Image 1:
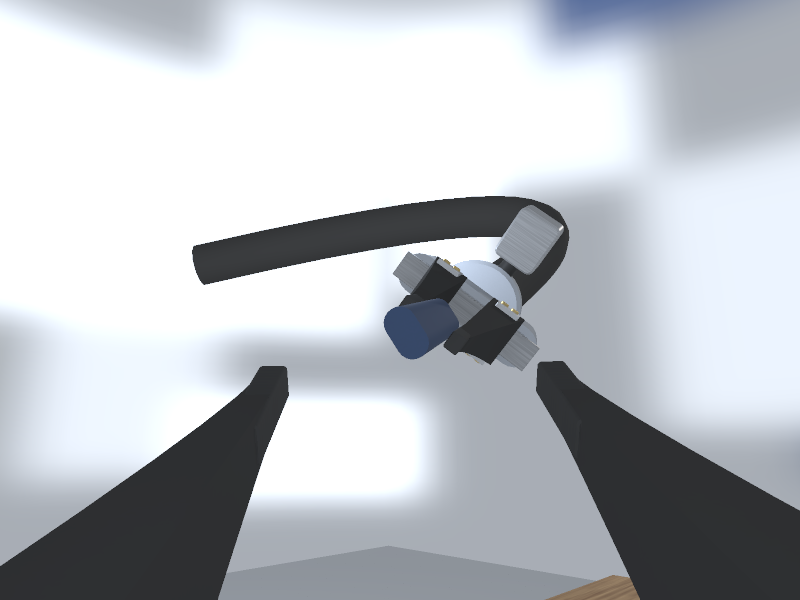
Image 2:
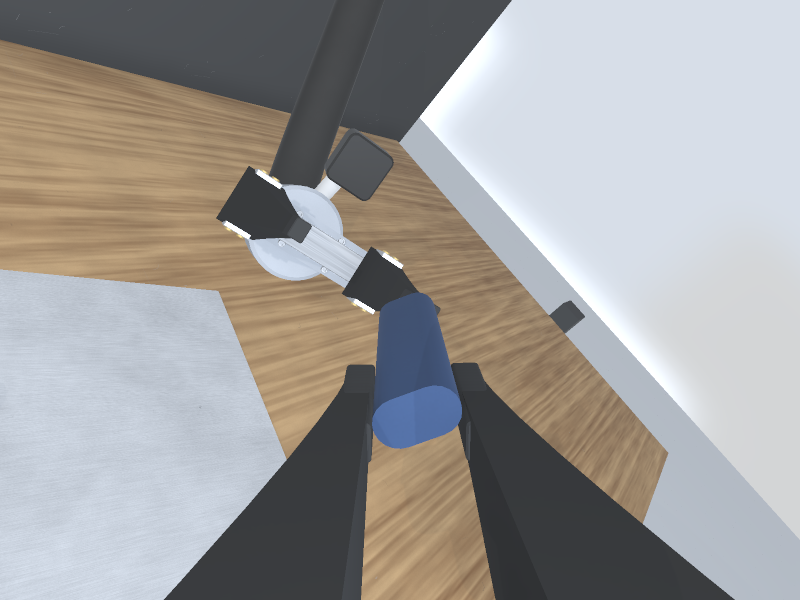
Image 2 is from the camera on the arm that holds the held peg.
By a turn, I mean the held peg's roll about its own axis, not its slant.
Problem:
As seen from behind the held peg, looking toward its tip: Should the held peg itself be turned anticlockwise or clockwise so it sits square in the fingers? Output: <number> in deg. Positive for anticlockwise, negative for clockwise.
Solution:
-20.5

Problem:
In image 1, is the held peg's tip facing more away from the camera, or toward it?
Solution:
toward

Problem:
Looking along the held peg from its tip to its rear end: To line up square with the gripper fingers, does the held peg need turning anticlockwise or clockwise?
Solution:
anticlockwise
